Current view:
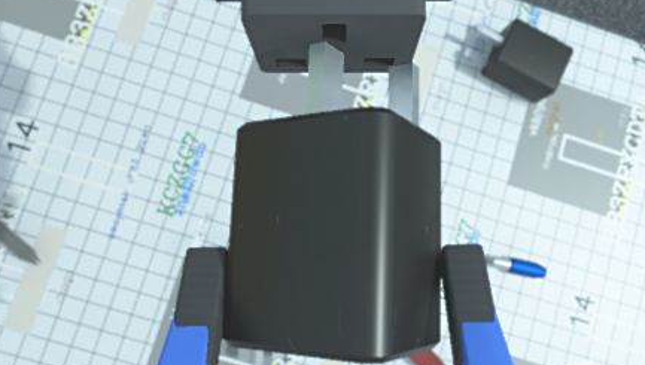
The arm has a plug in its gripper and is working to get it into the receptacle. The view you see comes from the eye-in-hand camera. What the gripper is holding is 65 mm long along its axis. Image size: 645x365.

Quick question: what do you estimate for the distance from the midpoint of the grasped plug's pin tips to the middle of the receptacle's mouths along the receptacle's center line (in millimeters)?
2.7 mm

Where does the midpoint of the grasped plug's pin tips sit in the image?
[344, 59]

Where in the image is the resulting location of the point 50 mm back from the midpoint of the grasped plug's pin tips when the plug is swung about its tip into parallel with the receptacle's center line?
[346, 276]

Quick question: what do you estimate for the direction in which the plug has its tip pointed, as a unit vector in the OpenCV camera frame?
[0.03, -0.98, 0.17]

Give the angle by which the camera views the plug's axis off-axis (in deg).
69 degrees

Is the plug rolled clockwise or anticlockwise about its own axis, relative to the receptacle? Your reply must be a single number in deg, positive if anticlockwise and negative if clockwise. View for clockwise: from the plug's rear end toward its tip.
31

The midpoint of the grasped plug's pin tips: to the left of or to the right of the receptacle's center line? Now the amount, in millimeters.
right, 2.3 mm

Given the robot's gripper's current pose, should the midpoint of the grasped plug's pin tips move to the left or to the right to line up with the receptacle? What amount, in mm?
left, 2.3 mm

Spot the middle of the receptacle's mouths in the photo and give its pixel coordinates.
[334, 47]

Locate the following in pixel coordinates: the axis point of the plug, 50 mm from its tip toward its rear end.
[336, 276]

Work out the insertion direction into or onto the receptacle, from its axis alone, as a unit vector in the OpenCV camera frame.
[-0.01, -0.98, 0.18]

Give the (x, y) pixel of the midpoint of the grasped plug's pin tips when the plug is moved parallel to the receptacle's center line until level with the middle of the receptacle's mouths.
[344, 48]

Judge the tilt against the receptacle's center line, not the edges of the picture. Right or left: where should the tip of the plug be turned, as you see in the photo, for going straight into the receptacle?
left
